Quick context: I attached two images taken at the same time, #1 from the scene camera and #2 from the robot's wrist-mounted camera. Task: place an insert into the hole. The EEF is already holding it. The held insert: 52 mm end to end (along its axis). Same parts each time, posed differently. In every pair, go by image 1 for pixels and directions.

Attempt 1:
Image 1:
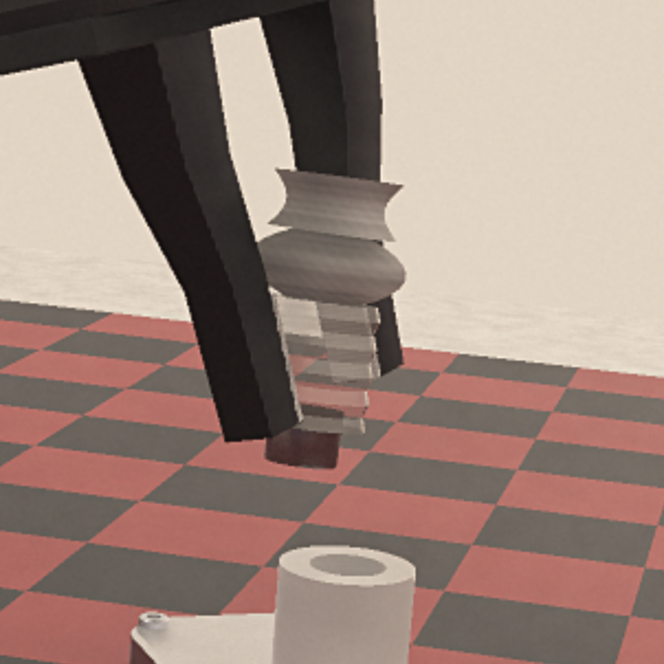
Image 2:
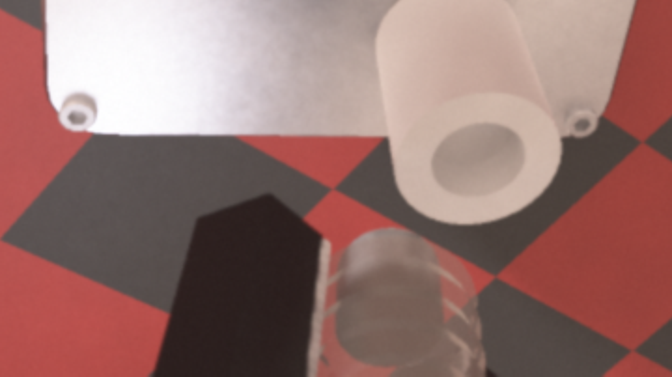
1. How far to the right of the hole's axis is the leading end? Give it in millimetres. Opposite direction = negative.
-10.0
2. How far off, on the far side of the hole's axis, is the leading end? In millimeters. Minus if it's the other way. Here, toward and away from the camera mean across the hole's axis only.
+11.1
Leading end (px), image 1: [300, 463]
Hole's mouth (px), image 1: [347, 565]
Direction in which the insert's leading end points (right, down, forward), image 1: [-0.14, 0.99, 0.09]

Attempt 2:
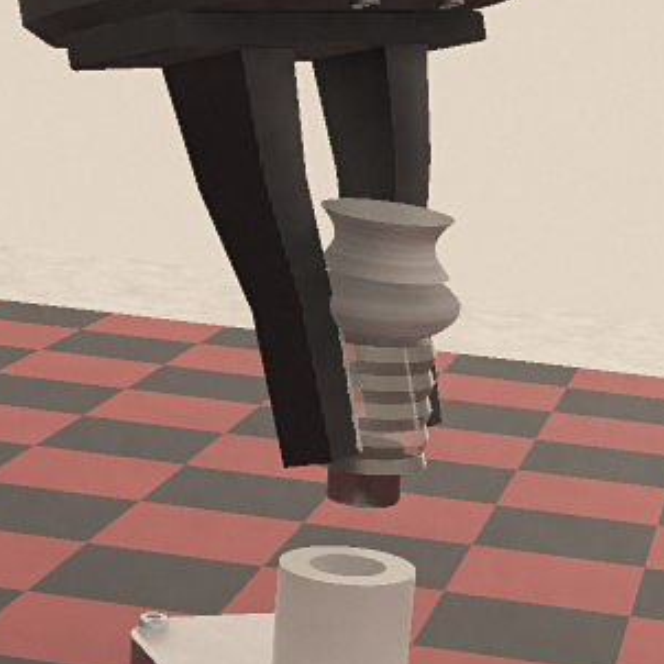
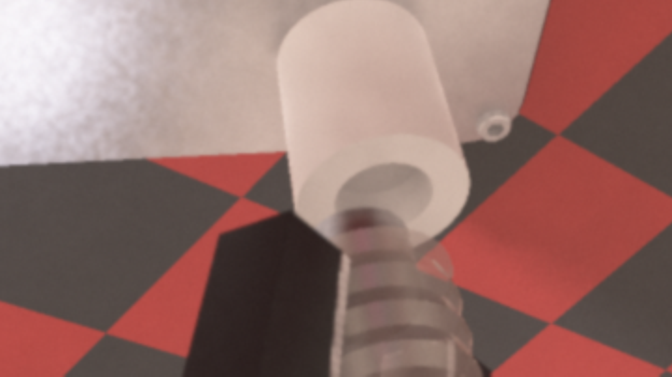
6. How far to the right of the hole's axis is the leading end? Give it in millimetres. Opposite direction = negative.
+1.7
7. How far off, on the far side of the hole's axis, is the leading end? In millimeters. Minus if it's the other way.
+7.2
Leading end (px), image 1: [362, 498]
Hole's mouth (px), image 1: [347, 565]
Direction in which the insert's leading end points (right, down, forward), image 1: [-0.08, 0.97, 0.22]

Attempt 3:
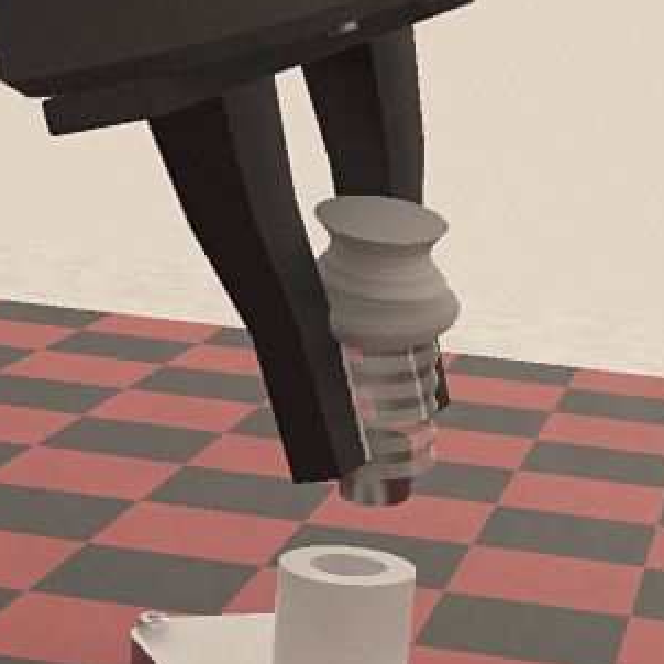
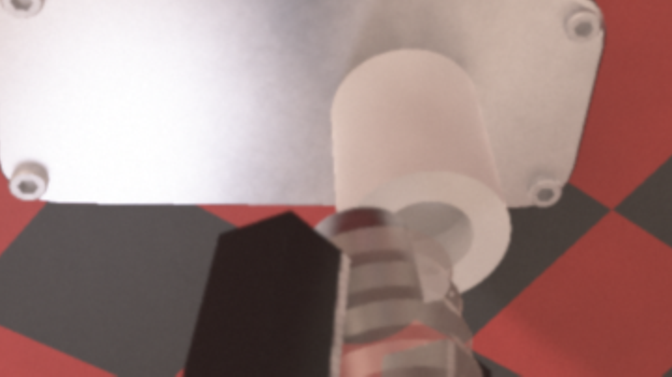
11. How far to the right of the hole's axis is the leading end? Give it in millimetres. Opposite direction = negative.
+3.8
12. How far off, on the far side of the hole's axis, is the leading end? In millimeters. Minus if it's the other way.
+13.9
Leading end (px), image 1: [374, 493]
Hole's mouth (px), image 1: [347, 565]
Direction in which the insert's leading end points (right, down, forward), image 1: [-0.02, 0.94, 0.35]

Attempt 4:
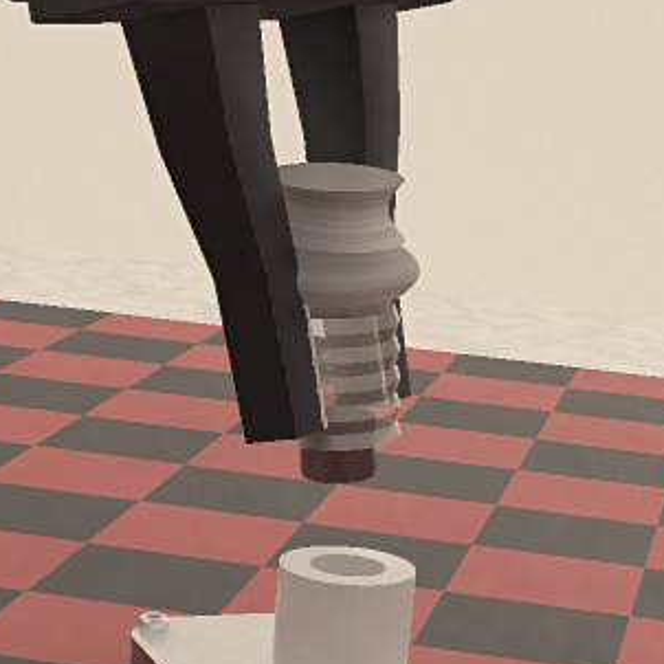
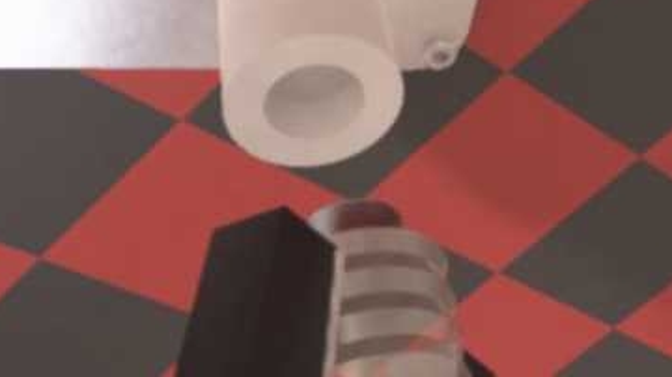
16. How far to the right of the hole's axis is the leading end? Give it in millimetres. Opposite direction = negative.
-3.0
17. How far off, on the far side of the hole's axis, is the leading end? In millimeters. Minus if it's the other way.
-4.9
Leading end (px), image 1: [338, 473]
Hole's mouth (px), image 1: [347, 565]
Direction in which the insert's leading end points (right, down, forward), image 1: [0.01, 0.96, 0.26]

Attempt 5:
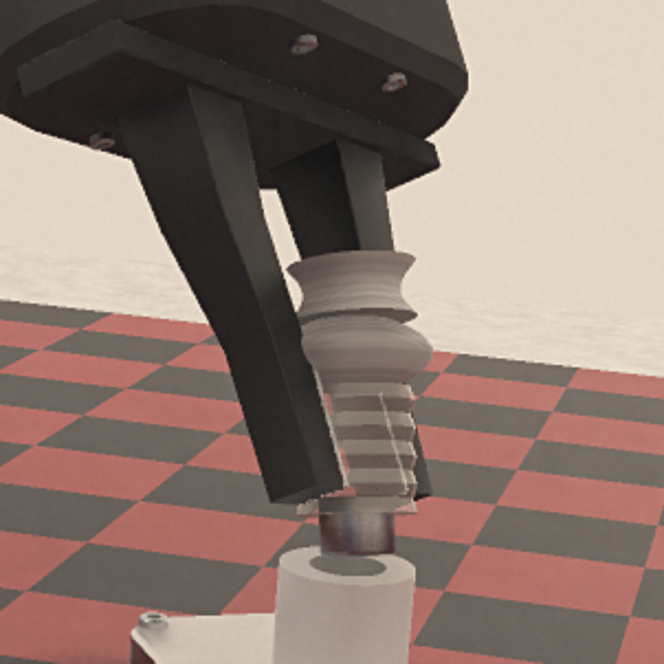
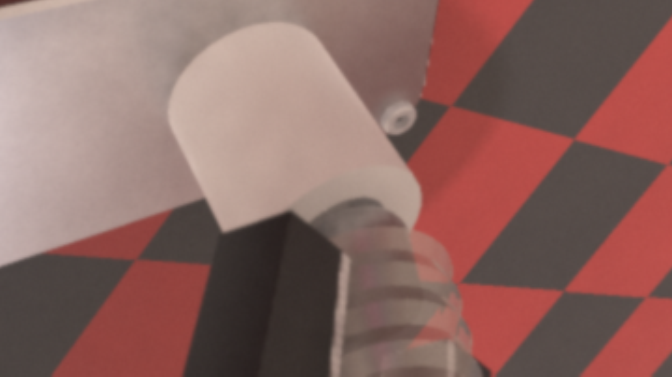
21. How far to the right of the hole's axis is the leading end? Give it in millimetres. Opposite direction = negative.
+1.6
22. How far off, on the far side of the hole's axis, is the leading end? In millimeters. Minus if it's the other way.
-0.8
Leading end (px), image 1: [357, 555]
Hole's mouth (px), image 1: [347, 565]
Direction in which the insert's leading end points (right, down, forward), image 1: [0.03, 1.00, -0.09]

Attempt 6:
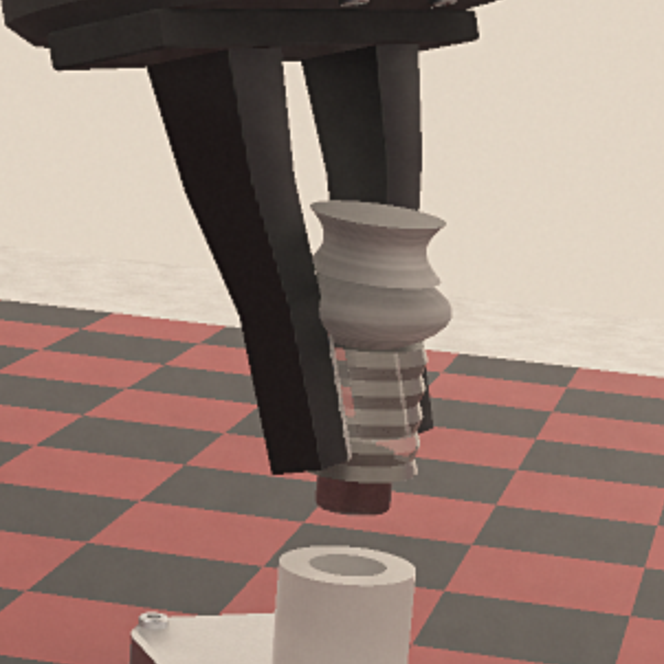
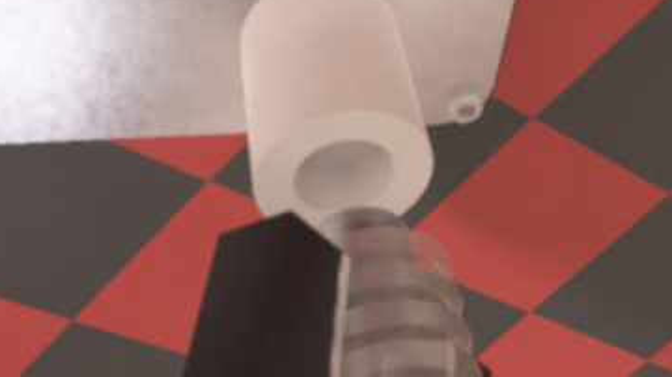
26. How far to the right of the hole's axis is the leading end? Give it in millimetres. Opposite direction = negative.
0.0
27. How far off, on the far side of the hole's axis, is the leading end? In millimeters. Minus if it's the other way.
0.0
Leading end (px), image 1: [352, 506]
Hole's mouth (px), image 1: [347, 565]
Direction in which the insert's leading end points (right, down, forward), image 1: [-0.08, 0.97, 0.22]
